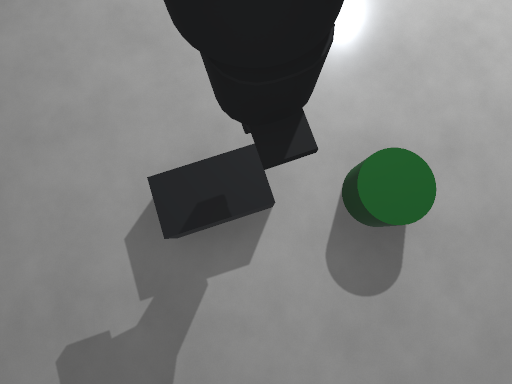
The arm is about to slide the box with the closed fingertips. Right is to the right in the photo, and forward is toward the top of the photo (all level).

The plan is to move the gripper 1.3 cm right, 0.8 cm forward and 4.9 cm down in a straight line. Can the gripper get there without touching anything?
Yes
